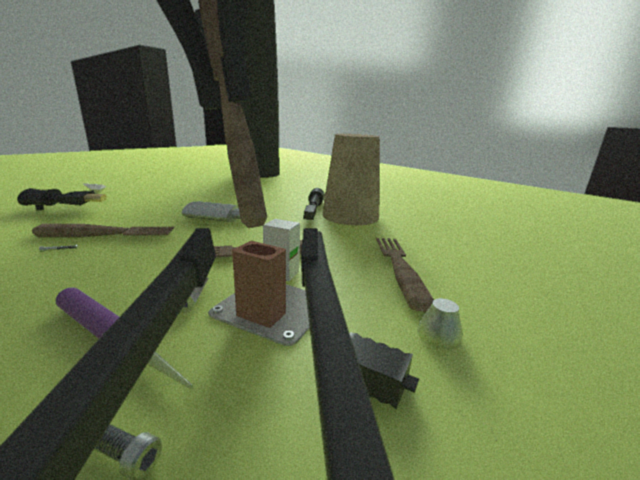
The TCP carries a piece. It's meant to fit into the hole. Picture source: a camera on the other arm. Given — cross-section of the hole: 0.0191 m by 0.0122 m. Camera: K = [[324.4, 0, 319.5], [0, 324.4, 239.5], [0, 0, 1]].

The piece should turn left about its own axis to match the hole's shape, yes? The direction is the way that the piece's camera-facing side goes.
No
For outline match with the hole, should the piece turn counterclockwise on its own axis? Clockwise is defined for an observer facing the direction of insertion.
Yes
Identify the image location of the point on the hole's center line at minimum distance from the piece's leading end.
[258, 225]
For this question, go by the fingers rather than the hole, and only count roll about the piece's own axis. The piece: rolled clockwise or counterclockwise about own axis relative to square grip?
Clockwise
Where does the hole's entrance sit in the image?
[259, 249]
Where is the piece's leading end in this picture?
[255, 227]
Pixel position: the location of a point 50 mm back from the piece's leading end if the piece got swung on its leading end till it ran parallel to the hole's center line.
[252, 123]
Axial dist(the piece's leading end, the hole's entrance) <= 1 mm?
No
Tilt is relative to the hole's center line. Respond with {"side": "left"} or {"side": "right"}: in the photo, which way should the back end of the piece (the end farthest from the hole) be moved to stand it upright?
{"side": "right"}
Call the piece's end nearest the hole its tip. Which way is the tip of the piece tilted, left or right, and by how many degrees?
Right, 10 degrees
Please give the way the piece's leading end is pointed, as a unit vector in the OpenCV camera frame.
[0.18, 0.98, 0.11]
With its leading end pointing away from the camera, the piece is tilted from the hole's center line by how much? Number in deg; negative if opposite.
-17
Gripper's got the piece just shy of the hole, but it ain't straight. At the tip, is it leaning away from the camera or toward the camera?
Toward
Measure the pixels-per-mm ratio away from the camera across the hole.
0.7
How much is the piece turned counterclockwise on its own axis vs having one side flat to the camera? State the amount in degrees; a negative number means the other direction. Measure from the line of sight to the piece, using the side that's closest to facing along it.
31
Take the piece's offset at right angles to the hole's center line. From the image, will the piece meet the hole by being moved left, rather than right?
No
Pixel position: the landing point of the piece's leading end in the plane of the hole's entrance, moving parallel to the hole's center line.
[256, 251]
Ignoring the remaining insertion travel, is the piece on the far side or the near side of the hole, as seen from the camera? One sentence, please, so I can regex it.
It is on the near side.
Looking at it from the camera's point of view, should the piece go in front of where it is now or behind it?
behind
